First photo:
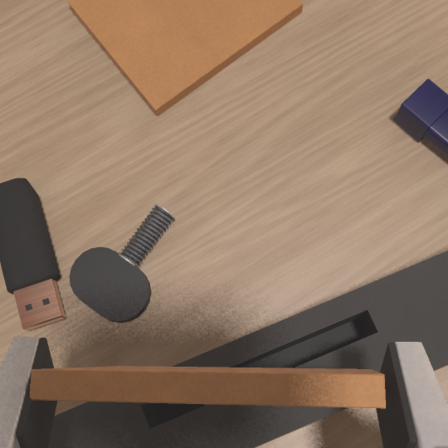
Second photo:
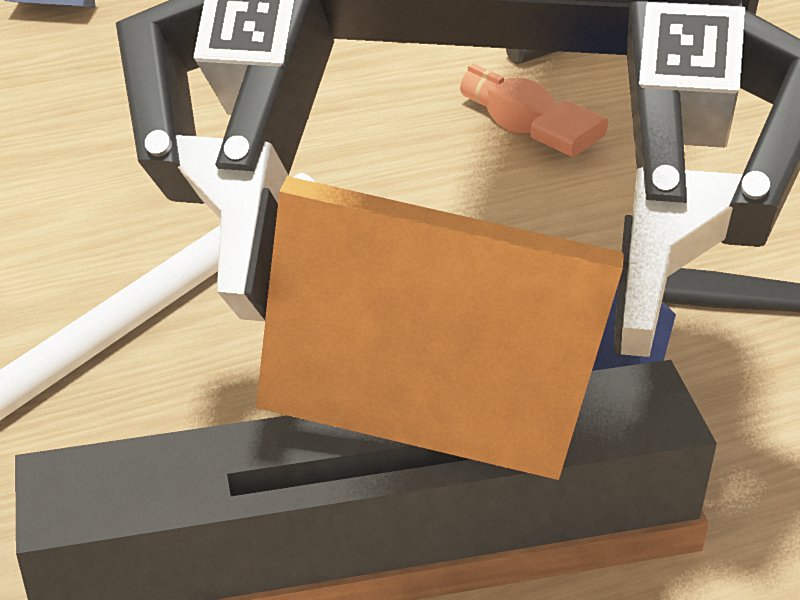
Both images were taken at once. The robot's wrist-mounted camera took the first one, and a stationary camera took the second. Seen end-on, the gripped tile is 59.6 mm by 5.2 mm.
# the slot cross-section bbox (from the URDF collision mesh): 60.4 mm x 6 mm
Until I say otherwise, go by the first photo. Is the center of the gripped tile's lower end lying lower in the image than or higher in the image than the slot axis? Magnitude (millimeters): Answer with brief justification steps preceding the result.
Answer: Bottom at [241, 378], slot at [259, 368]
Gap along the axis ≈ 5.4 mm
Pushed straight in, it lands at [242, 379]
Its miss has a component of 10.8 px toward the bottom of the picture
Scale that way ≈ 4.19 px/mm
Offset = 10.8 / 4.19 = 2.6 mm
=> 2.6 mm lower
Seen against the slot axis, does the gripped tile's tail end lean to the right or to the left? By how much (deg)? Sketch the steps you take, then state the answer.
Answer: Bottom at [241, 378]
50 mm back along its center line: [199, 387]
If it were straight, that would be at [236, 368]
The difference has a component of 37.8 px to the left
At about 6.04 px/mm, that's 37.8 / 6.04 = 6.3 mm
Its tail end leans asin(6.3 / 50) = 7° that way, so its bottom points to the right
=> 7° left
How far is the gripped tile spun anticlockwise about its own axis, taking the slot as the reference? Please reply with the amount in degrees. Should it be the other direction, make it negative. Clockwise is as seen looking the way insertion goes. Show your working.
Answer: Across its bottom, its midline runs from [241, 390] to [241, 367]
Matched to the slot, that would run from [246, 389] to [237, 368]
So it's rolled about 23° clockwise
=> -23
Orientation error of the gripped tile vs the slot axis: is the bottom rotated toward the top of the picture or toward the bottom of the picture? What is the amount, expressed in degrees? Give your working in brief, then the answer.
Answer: Bottom at [241, 378]
50 mm back along its center line: [199, 387]
If it were straight, that would be at [236, 368]
The difference has a component of 19.4 px toward the bottom of the picture
At about 6.2 px/mm, that's 19.4 / 6.2 = 3.1 mm
Its tail end leans asin(3.1 / 50) = 4° that way, so its bottom points toward the top of the picture
=> 4° up
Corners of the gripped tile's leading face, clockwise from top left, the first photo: [121, 365], [371, 369], [371, 392], [120, 387]
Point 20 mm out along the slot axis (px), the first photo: [260, 364]
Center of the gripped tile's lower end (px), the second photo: [408, 435]
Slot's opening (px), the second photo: [383, 461]
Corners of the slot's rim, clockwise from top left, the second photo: [226, 473], [528, 428], [537, 449], [230, 496]
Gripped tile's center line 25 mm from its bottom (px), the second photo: [428, 335]
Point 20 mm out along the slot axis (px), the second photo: [384, 386]
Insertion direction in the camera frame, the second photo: [-0.01, 0.77, 0.64]
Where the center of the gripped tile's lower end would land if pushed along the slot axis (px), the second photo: [407, 454]
